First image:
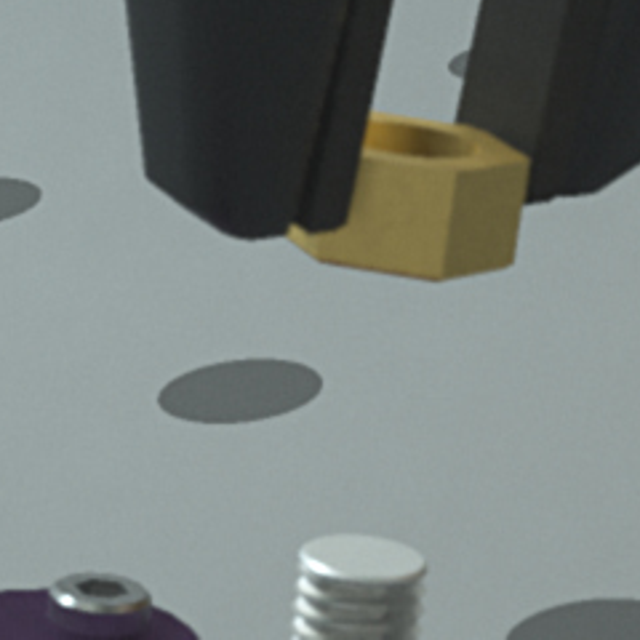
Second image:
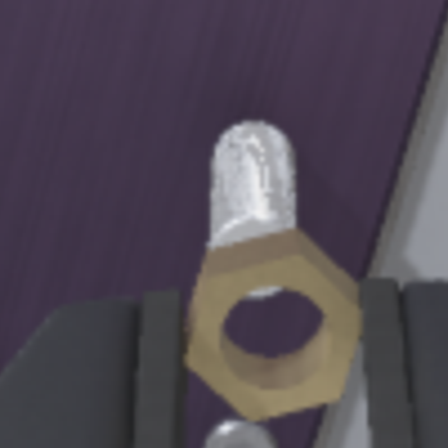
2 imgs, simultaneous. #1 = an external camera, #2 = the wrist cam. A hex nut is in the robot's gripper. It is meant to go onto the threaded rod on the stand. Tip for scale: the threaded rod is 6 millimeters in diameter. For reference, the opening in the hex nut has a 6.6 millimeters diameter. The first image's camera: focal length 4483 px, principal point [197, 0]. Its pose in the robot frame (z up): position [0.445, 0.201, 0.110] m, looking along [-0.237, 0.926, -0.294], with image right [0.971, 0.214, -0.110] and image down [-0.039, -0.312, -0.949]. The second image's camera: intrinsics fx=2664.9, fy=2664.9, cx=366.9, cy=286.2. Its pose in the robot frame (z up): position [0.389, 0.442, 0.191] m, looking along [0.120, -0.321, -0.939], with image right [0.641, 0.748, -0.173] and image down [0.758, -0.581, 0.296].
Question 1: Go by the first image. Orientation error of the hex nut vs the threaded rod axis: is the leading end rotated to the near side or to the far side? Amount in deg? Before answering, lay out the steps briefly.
If it were straight, the hex nut would be seen about 74° from end-on
It's seen about 76° from end-on
Its tail end leans 76 - 74 = 2° to the far side, so its leading end points to the near side
So: 2° to the near side

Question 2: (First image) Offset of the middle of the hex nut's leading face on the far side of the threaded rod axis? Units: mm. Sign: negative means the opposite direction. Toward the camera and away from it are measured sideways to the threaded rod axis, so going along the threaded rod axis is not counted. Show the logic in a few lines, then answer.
The first image: leading end at [390, 249], threaded rod at [363, 555]
The second image: leading end at [271, 307], threaded rod at [252, 258]
Let g be the gap along the axis, d the offset away from the first image's camera, and s the offset to the right in the first image
s ≈ -0.3 mm
In the first image it looks 13.6 mm out along the axis: 0.94 g + 0.33 d = 13.6
In the second image it looks 3.0 mm out along the axis: 0.35 g - 0.72 d + 0.6 s = 3.0
Solving: g = 13.7 mm, d = 2.2 mm
So: 2.2

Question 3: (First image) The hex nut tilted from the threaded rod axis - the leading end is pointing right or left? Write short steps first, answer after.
Leading end at [390, 249]
10 mm back along its center line: [421, 32]
If it were straight, that would be at [414, 32]
The difference has a component of 7.3 px right
At about 22.67 px/mm, that's 7.3 / 22.67 = 0.3 mm
Its tail end leans asin(0.3 / 10) = 2° that way, so its leading end points left
So: left

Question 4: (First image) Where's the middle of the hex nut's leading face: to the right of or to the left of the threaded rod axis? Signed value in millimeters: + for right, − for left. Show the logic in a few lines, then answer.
Leading end at [390, 249], threaded rod at [363, 555]
Gap along the axis ≈ 13.7 mm
Pushed straight on, it lands at [358, 538]
Its miss has a component of 7.0 px left
Scale that way ≈ 22.21 px/mm
Offset = 7.0 / 22.21 = 0.3 mm
So: -0.3
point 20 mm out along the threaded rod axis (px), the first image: [411, 125]
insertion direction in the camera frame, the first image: [-0.10, 0.97, 0.22]
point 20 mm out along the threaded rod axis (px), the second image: [251, 376]
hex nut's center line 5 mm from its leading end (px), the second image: [275, 338]
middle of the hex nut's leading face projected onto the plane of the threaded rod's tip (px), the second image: [270, 231]

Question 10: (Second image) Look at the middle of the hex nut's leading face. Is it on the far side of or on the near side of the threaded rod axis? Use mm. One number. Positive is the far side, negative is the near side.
-1.9

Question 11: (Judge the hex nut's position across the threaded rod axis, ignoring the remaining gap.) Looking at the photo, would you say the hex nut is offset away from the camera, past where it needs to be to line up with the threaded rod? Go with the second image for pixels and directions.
No
